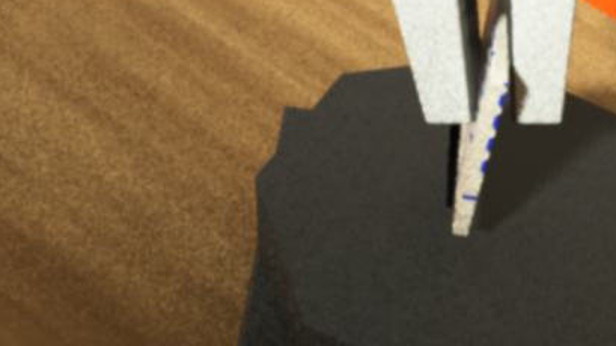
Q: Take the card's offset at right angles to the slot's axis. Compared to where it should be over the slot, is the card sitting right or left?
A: right
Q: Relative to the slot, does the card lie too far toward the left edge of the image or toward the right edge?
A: It lies too far toward the right edge.
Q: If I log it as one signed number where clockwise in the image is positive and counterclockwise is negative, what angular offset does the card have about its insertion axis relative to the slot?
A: 2°
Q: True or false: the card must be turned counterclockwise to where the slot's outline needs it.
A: True
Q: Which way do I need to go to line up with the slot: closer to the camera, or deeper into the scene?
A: Deeper into the scene.
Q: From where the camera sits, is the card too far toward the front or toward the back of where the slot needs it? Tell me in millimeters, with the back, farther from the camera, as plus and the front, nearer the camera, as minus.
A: -9.8 mm
